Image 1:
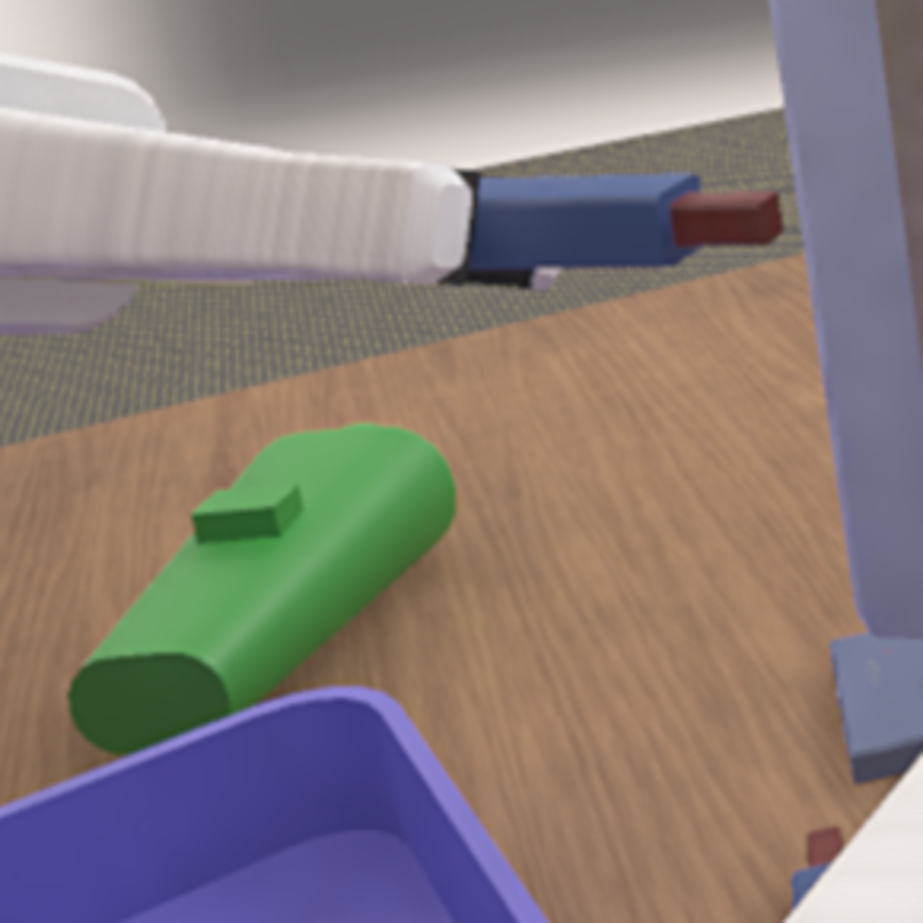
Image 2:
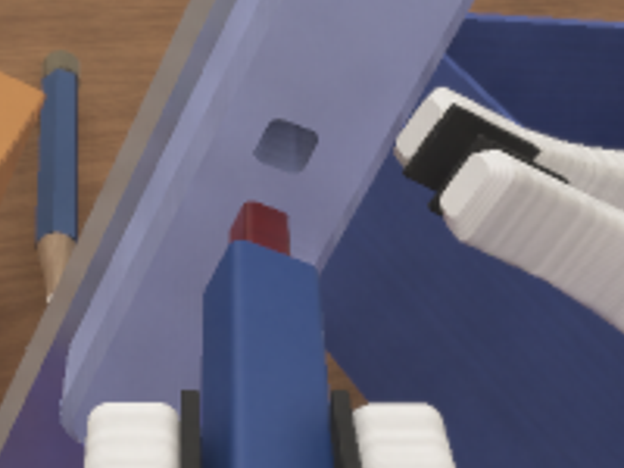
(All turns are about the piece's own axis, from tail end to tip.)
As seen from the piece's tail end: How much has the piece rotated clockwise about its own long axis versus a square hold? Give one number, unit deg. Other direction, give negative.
22
